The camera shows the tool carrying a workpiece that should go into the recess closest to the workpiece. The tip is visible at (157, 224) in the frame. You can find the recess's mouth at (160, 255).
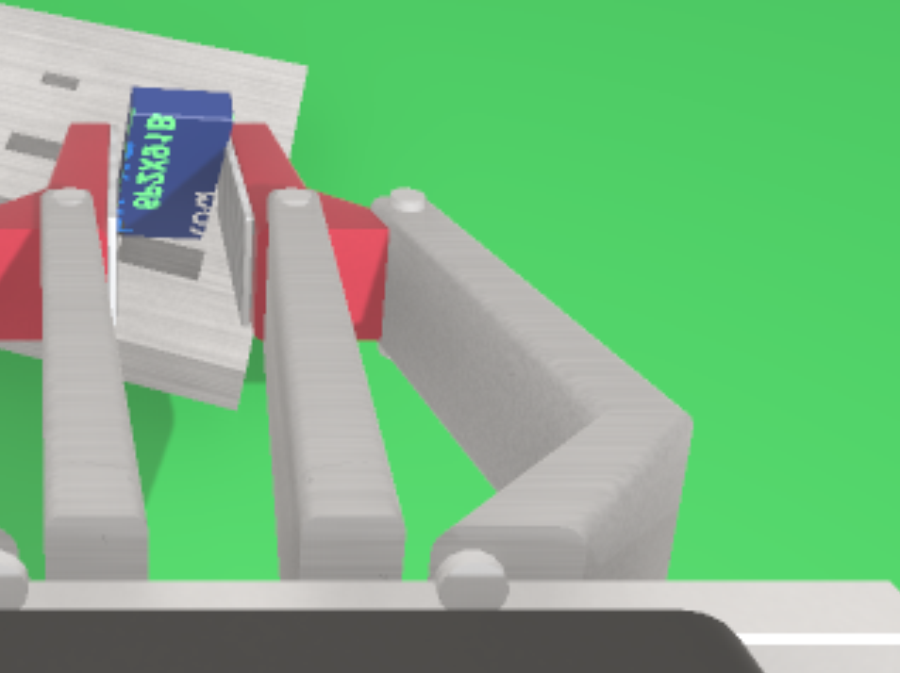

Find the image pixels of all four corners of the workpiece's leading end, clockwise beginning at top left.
(113, 208), (200, 212), (202, 240), (113, 236)
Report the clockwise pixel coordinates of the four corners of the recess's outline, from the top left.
(123, 231), (205, 251), (197, 280), (114, 260)
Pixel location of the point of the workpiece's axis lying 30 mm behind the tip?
(180, 113)
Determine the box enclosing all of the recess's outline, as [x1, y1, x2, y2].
[114, 231, 205, 280]
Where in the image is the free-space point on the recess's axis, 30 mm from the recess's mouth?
(165, 168)
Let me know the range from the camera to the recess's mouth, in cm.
20.2 cm
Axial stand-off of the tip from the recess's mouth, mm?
17.5 mm
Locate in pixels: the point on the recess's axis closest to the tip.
(163, 207)
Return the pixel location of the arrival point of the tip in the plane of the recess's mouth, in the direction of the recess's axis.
(155, 272)
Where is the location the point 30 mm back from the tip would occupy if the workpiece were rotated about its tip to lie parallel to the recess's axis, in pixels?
(162, 123)
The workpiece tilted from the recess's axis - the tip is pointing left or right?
left
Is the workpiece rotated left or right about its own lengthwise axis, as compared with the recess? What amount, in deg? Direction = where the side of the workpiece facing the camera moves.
right, 15°
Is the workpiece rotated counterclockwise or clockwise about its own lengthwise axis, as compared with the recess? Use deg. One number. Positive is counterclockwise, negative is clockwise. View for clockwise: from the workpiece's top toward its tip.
15
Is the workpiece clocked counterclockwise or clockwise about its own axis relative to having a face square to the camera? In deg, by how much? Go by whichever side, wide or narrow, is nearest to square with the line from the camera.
counterclockwise, 11°
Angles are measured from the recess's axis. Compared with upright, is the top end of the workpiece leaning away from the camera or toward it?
away
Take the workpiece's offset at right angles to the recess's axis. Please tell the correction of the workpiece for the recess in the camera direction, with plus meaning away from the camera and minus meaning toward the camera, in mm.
+3.7 mm
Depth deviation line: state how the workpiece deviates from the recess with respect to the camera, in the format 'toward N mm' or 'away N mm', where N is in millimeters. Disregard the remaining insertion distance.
toward 3.7 mm
